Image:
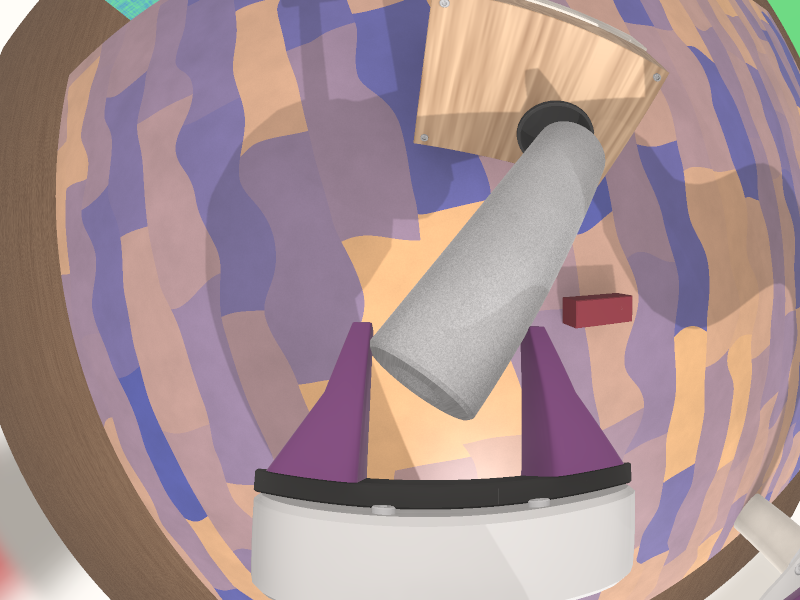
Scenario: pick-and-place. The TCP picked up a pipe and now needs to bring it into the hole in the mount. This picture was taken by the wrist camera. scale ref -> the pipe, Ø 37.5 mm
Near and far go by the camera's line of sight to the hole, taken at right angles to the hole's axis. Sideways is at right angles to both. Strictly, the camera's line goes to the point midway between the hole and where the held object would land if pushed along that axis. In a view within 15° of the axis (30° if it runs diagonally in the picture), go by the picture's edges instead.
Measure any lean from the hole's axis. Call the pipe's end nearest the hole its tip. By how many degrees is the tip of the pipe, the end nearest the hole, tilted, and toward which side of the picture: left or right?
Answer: 24° to the right

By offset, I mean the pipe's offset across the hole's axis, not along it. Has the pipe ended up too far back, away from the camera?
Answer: Yes

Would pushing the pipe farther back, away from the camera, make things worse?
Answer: Yes

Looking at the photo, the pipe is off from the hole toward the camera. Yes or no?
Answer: No

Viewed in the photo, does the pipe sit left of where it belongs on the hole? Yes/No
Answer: No

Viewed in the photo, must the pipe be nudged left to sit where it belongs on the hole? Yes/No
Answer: Yes
